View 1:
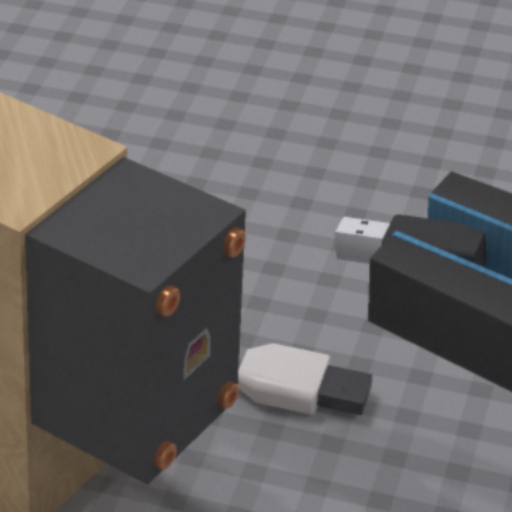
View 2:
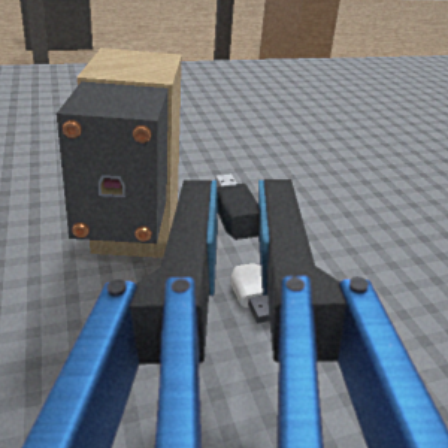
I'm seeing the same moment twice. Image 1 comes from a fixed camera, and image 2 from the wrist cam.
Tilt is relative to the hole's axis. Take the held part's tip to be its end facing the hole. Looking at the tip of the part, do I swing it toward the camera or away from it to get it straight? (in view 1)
Away
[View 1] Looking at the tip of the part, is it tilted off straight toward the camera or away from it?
Toward
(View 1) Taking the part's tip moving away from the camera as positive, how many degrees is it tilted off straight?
-3.8°
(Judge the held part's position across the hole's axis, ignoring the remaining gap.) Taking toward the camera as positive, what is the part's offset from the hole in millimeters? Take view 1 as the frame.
-24.3 mm
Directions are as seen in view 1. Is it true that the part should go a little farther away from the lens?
No
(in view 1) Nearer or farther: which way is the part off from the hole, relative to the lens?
Farther
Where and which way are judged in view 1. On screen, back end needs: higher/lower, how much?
Lower, 14.4°
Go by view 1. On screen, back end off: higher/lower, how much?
Higher, 14.4°
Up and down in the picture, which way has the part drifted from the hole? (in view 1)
Up
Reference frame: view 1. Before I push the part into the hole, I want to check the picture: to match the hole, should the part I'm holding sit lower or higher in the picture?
lower
